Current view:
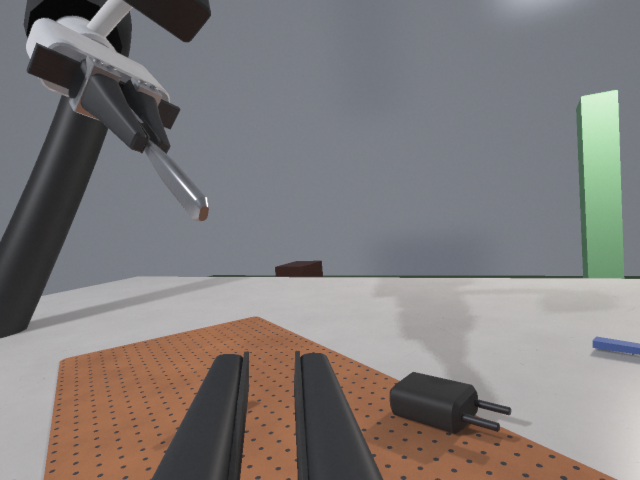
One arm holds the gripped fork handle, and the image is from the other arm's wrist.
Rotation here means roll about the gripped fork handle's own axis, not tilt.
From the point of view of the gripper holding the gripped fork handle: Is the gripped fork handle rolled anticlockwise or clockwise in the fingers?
clockwise
